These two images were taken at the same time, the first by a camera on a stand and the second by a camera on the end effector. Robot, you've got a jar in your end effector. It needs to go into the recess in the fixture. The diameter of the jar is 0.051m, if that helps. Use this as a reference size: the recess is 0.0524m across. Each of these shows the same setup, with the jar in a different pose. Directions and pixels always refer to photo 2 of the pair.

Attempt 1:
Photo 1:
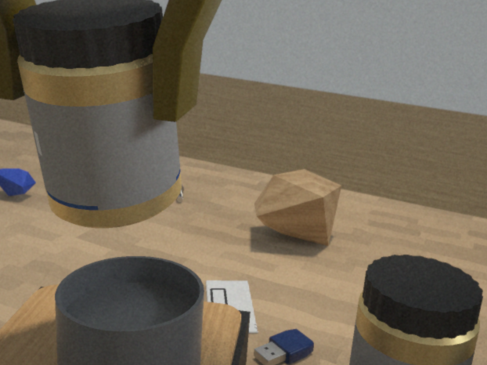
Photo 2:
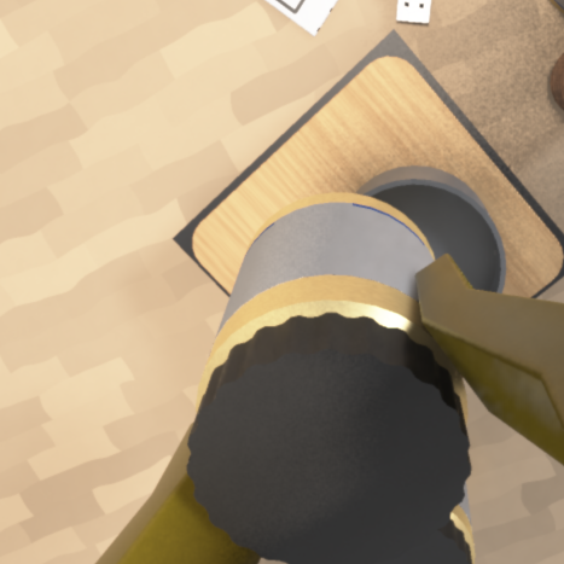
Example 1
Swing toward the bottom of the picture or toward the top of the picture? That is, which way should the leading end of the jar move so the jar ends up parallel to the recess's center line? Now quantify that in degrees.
11° down
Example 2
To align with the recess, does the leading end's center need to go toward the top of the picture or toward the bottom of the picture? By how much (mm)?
4.7 mm down
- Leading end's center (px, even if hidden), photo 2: [340, 283]
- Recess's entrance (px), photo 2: [414, 270]
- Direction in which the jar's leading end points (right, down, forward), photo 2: [-0.02, -0.46, 0.89]

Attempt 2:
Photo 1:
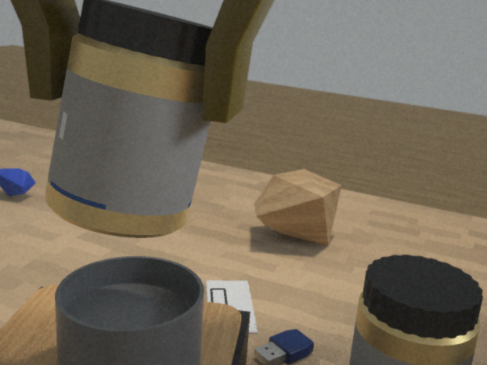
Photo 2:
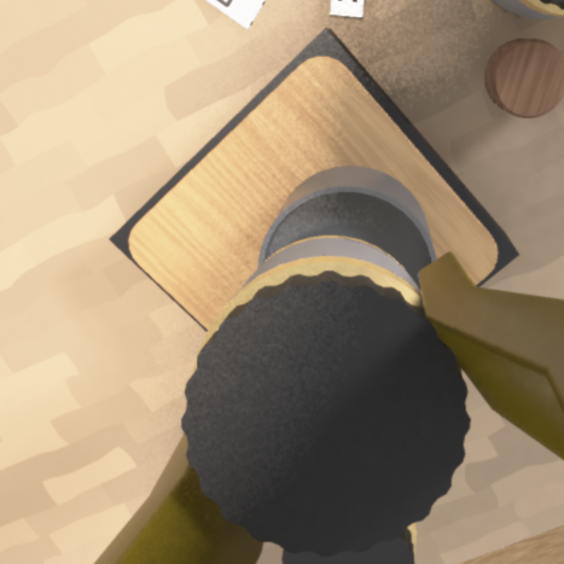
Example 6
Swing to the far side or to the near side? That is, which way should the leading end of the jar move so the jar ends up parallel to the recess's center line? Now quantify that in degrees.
11° to the near side
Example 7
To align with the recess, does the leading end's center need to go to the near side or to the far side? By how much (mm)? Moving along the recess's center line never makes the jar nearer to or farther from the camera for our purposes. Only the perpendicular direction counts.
4.8 mm to the near side
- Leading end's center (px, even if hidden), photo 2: [331, 329]
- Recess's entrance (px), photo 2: [347, 275]
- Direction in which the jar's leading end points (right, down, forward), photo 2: [-0.06, -0.17, 0.98]

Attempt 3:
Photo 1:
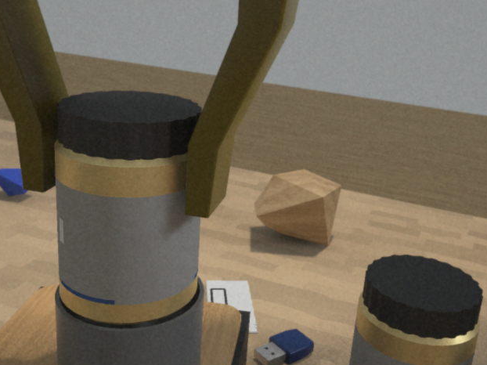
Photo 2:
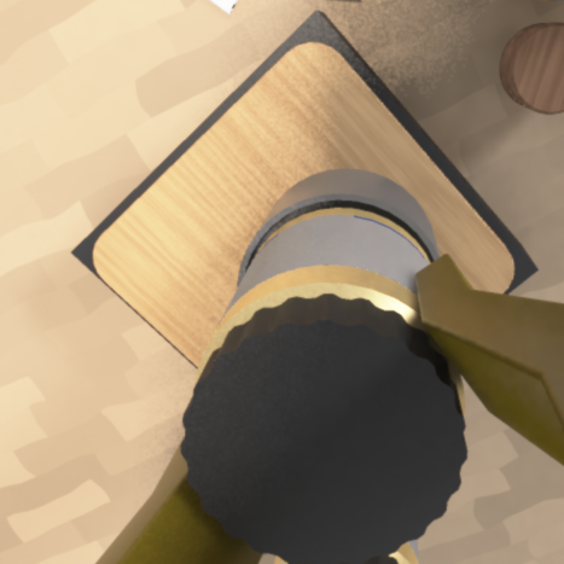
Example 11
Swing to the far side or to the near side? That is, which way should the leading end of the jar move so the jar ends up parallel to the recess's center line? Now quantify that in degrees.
0°
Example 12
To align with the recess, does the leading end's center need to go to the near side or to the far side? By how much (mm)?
0.7 mm to the near side
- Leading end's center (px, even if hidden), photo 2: [342, 300]
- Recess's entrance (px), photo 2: [342, 297]
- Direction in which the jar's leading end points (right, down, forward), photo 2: [-0.01, -0.35, 0.94]
